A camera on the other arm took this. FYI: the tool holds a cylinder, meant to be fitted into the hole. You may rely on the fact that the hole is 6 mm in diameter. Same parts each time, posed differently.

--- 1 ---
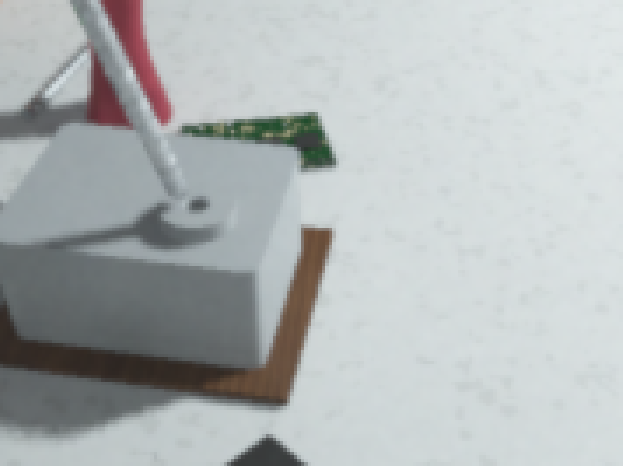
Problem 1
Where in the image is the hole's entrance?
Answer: [196, 203]
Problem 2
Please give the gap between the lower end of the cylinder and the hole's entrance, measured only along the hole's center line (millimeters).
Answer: 2 mm

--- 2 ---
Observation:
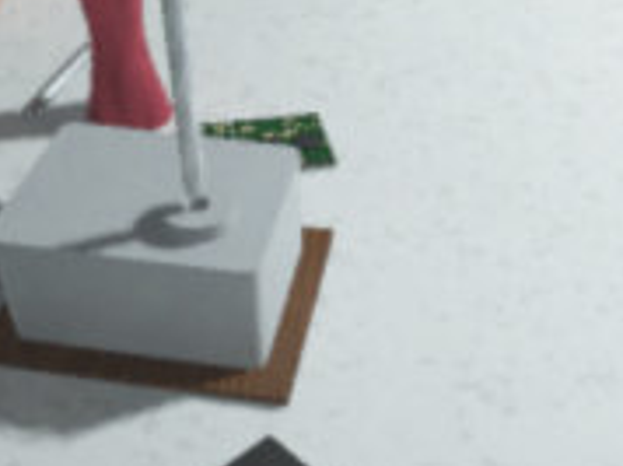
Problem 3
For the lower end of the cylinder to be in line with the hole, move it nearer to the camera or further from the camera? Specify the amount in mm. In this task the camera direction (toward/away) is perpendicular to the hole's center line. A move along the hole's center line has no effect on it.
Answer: 0 mm
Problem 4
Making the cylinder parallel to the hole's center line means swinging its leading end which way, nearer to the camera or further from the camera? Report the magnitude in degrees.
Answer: 0°
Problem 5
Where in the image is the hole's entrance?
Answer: [196, 203]
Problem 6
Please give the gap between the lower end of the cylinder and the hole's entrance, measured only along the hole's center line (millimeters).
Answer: 2 mm

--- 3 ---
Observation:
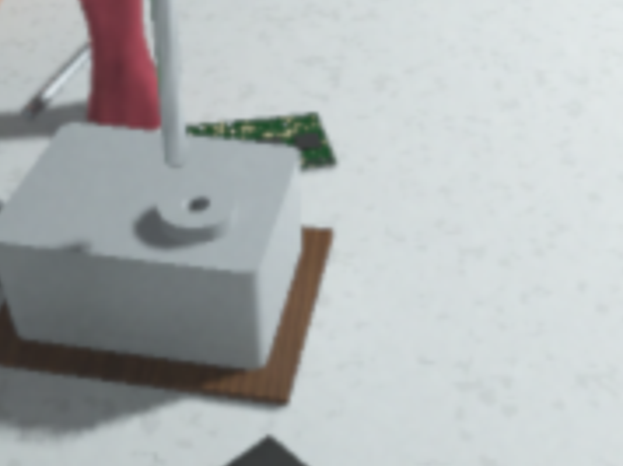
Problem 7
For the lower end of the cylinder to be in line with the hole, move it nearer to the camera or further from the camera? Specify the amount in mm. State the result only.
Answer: Further, 1 mm
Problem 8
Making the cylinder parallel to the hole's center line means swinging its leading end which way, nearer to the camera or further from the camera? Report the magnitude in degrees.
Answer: Nearer, 2°
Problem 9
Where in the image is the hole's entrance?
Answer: [196, 203]
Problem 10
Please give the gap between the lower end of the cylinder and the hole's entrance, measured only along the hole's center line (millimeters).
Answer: 13 mm

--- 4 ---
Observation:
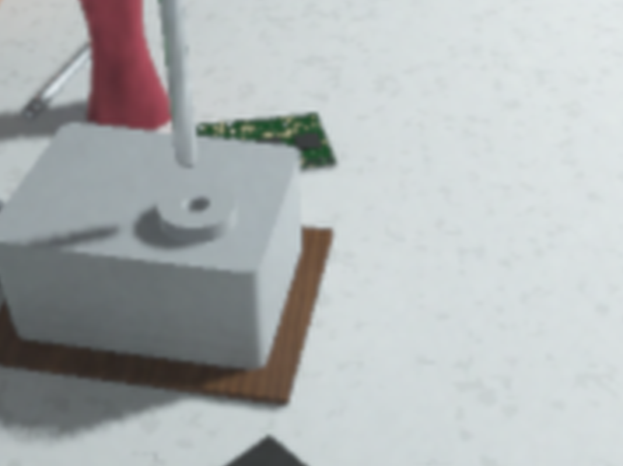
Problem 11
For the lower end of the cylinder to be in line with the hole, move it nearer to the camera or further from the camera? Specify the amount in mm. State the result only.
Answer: Nearer, 3 mm
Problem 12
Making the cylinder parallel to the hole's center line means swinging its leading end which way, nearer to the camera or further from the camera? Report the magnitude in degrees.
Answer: Further, 2°
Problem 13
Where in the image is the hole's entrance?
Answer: [196, 203]
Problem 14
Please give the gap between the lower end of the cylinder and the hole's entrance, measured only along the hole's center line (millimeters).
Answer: 9 mm

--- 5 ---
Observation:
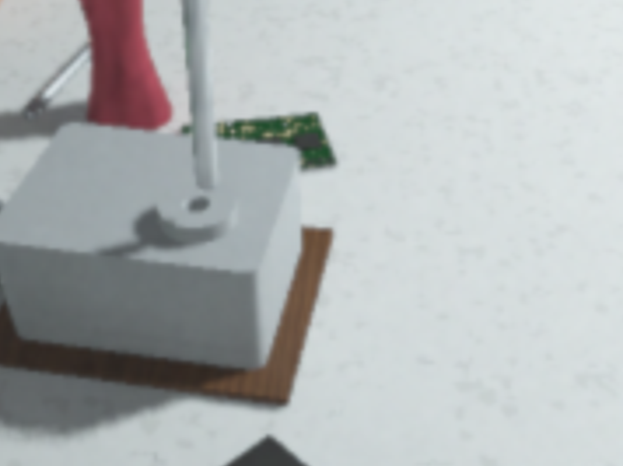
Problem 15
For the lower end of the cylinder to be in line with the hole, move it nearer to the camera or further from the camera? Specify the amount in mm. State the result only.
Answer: Further, 4 mm
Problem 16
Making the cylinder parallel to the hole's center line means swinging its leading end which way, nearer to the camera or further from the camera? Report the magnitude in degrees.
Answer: Nearer, 2°
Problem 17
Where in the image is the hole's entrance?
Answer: [196, 203]
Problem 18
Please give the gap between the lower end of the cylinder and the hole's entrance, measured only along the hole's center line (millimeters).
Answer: 7 mm

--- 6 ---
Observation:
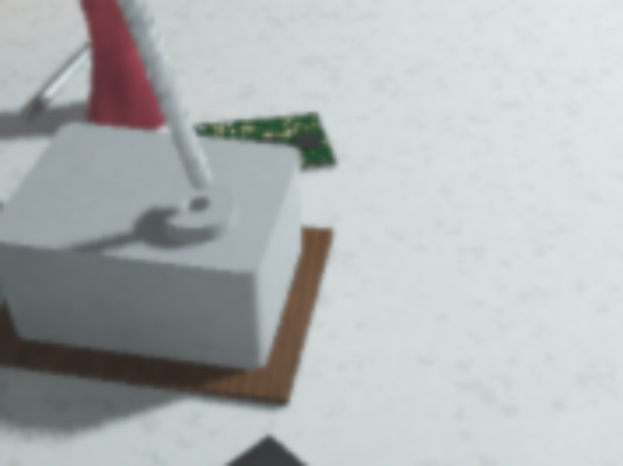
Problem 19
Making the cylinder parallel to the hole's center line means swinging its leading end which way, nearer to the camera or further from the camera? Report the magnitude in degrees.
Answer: Nearer, 5°
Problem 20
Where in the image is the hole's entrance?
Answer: [196, 203]
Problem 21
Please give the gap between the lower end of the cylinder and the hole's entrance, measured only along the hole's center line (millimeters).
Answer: 5 mm

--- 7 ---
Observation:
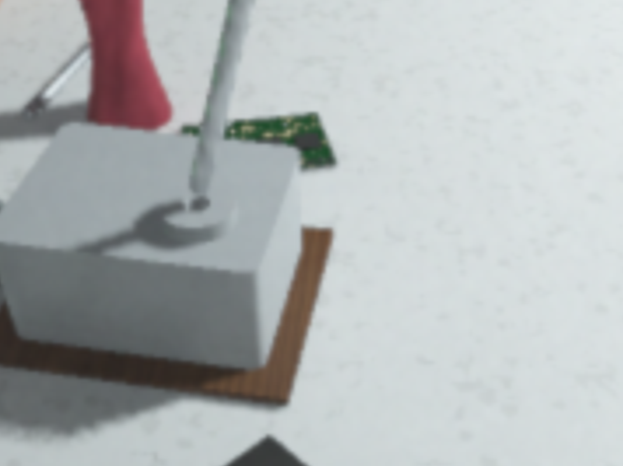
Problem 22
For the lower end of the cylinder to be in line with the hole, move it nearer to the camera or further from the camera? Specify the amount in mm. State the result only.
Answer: Nearer, 1 mm
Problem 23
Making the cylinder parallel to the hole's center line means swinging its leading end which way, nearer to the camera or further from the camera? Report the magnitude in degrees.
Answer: Nearer, 8°
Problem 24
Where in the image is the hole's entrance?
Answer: [196, 203]
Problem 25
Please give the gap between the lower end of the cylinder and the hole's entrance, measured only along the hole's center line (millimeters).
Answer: 3 mm

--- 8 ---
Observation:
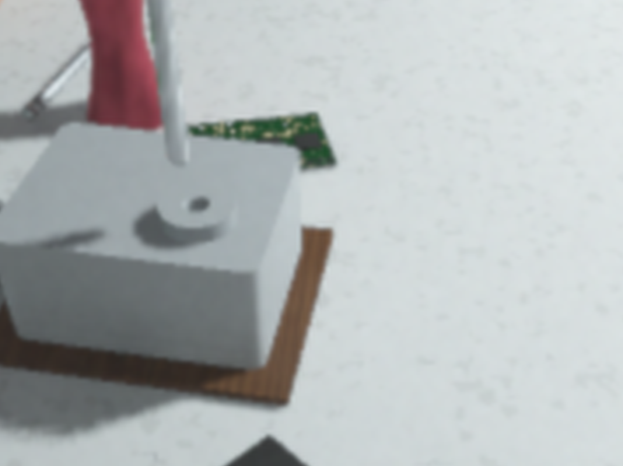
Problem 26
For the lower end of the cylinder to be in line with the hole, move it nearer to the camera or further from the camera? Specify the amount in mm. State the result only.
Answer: Nearer, 3 mm
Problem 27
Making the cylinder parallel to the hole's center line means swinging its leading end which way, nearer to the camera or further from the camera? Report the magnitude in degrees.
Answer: 0°
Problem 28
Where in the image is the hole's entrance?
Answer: [196, 203]
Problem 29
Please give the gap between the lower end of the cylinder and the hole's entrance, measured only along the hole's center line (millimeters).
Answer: 10 mm
